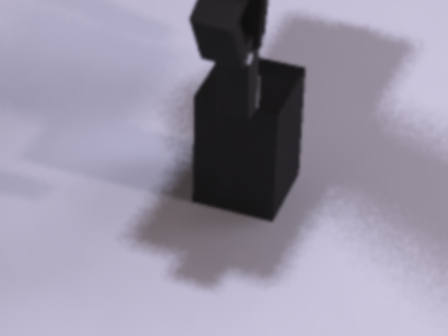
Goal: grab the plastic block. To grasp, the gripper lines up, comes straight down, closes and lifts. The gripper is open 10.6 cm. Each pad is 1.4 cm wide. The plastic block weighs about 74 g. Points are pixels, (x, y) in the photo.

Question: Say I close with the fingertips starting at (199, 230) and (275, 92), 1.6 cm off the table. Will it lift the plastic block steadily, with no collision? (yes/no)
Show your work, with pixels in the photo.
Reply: Way in: clear.
The fingers overlap it by 4.2 cm from their tips.
Width at the pads: 3.6 cm
Once gripped, the pads press on it head-on.
Weight: about 74 g
Center of mass: (248, 135), 0.3 cm horizontally from the middle of where it's gripped
The pads can hold that.
Answer: yes
